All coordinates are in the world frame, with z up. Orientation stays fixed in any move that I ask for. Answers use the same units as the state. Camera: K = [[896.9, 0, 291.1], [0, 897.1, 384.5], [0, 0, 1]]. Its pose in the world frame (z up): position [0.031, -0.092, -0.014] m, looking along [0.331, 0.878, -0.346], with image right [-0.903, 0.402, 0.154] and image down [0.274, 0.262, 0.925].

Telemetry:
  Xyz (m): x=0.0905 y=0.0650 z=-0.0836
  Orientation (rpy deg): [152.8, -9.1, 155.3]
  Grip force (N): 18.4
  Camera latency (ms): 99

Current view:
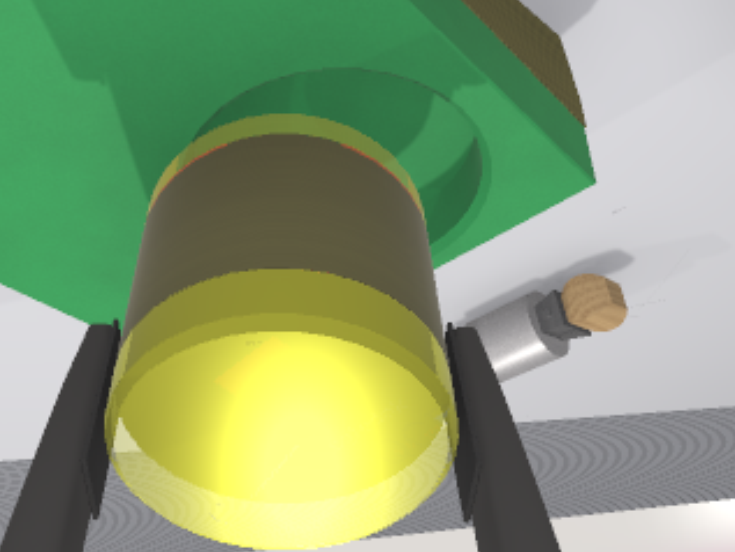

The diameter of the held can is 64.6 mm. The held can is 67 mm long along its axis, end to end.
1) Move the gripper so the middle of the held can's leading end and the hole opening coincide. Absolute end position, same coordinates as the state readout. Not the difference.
x=0.0768 y=0.0656 z=-0.0906
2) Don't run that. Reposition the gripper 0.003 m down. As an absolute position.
x=0.0905 y=0.0650 z=-0.0866
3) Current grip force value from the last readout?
18.4 N
